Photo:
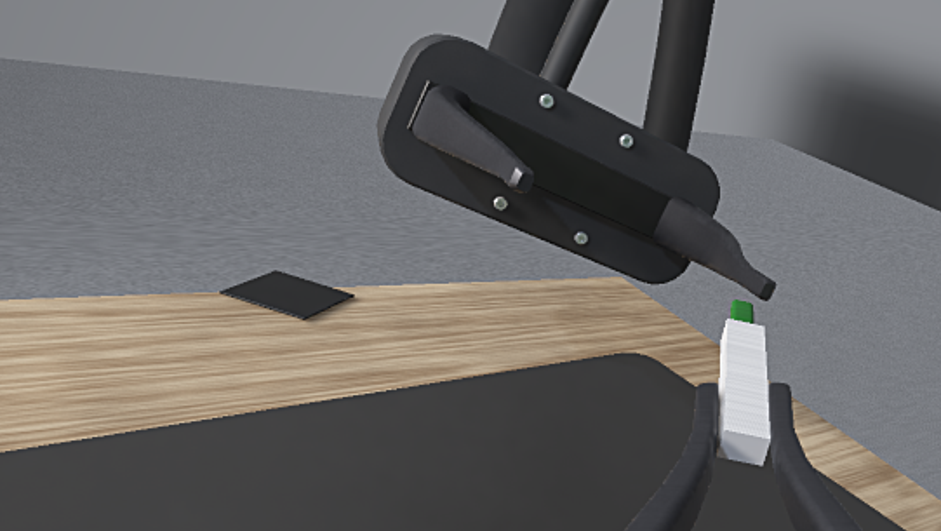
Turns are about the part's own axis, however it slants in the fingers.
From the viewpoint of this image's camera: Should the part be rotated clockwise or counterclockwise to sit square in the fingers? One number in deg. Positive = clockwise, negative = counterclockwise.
-14
